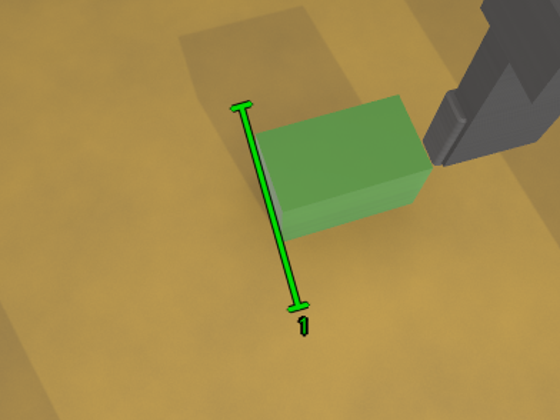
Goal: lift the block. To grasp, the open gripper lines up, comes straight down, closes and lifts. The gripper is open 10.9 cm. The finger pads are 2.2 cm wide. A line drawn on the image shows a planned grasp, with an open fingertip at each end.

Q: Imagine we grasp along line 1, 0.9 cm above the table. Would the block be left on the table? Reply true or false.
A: false
